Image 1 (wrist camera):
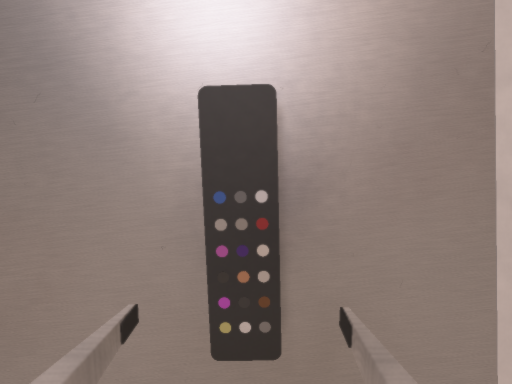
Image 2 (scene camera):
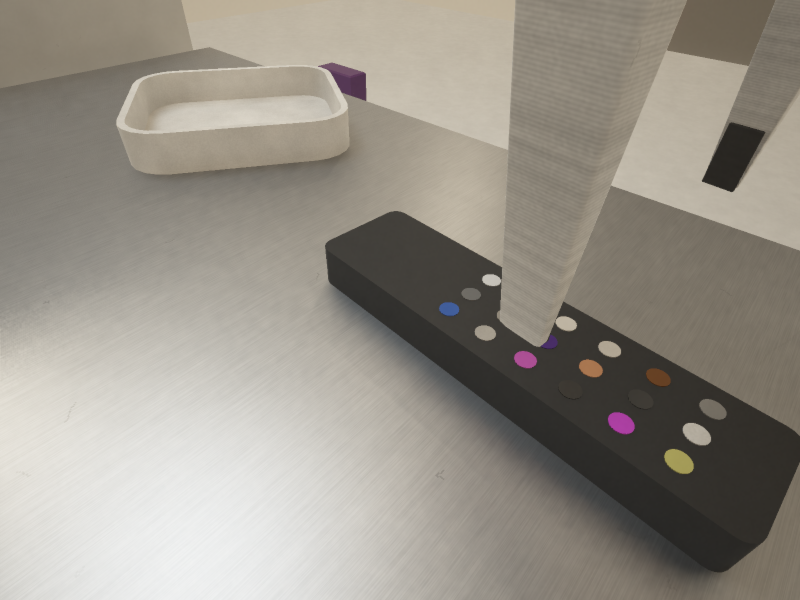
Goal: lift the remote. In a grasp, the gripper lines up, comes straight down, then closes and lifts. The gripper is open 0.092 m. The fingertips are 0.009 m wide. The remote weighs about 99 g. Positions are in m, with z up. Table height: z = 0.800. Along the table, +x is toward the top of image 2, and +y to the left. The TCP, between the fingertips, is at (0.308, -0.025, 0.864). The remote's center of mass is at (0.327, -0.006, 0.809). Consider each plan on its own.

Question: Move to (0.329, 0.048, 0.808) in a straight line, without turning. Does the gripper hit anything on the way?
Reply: Yes

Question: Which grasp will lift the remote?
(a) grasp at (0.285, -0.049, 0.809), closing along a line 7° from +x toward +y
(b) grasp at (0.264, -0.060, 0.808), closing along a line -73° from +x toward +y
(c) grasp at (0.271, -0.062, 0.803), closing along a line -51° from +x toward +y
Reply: (c)

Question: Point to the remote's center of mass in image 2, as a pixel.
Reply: (511, 340)

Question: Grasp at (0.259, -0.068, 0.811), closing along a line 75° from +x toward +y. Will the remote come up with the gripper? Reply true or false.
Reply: false

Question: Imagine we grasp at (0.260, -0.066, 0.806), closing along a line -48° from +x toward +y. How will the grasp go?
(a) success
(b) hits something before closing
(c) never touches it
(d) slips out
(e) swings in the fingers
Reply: c

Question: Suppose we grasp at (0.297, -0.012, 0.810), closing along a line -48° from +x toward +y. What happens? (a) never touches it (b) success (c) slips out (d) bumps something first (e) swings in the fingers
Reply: b

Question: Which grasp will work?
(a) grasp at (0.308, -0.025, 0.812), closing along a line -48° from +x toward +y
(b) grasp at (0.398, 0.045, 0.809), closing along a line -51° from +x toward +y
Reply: (a)

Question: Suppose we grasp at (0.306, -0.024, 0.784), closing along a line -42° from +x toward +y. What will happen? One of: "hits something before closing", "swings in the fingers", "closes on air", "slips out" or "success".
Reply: hits something before closing
